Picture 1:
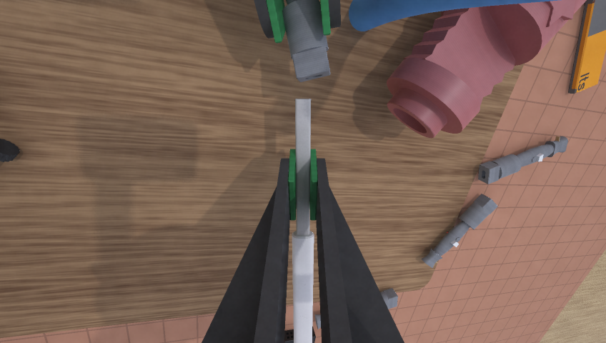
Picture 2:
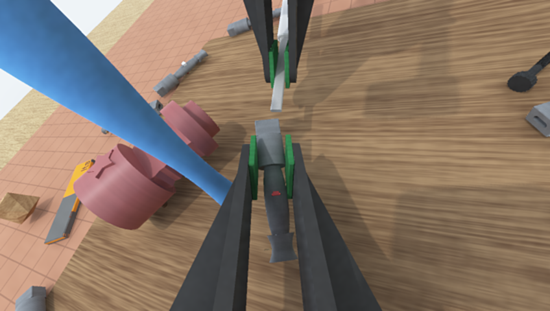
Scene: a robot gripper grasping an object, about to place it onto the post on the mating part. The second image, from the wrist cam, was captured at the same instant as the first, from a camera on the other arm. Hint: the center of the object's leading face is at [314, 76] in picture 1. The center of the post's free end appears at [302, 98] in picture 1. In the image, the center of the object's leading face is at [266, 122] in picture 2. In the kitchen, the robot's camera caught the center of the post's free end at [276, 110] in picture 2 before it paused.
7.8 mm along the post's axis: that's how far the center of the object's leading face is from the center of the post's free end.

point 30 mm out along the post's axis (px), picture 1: [302, 6]
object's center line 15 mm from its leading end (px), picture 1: [305, 33]
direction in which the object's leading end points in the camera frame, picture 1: [0.20, 0.97, 0.14]
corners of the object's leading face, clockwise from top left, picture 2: [254, 120], [278, 117], [278, 125], [255, 127]
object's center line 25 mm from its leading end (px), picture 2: [272, 169]
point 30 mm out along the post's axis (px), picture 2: [269, 161]
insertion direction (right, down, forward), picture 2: [0.10, -0.88, 0.46]
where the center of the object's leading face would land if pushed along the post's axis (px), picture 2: [268, 110]
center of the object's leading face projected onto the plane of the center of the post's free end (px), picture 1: [313, 98]
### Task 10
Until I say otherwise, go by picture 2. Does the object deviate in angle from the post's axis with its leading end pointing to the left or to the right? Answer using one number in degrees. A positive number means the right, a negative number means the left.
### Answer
-14
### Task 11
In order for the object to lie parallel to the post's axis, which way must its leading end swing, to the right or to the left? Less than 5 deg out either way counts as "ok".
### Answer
right
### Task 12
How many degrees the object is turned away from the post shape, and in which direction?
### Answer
7° clockwise
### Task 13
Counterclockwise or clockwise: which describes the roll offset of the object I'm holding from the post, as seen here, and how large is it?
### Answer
Clockwise, 7°.
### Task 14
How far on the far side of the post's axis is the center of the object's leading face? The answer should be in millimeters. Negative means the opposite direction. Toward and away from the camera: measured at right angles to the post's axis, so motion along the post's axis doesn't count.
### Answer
+1.0
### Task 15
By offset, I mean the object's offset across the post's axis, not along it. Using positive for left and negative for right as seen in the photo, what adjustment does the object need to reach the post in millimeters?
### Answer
-3.9 mm
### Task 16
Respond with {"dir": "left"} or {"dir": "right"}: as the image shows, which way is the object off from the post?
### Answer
{"dir": "left"}
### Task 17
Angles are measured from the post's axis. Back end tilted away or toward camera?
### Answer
away
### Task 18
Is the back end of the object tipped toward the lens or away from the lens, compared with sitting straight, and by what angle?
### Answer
Away from the lens, 9°
